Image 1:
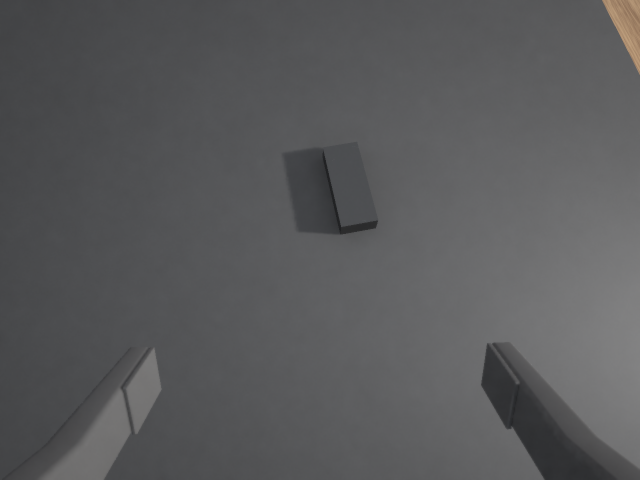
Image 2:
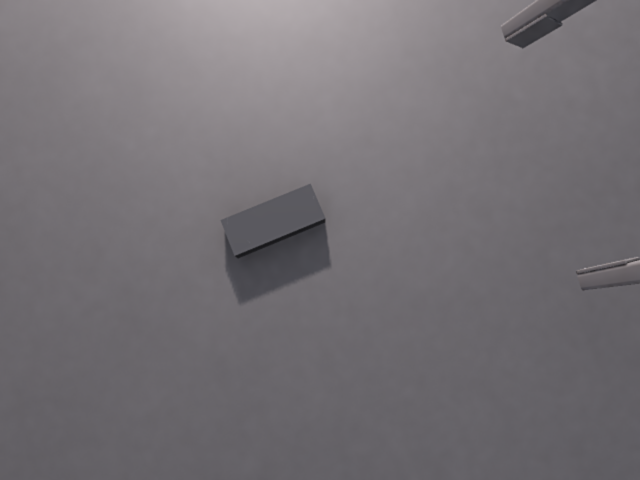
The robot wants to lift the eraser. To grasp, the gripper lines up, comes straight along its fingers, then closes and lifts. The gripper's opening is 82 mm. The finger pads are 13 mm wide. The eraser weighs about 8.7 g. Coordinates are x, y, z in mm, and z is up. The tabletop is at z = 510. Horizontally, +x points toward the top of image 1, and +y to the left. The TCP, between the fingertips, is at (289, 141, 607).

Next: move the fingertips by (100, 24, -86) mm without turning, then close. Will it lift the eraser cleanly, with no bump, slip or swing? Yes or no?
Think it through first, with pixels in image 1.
Open fingertips: (202, 186) and (352, 184)
Their height above the table: 10 mm
Way in: a finger hits the eraser at (363, 196).
Answer: No
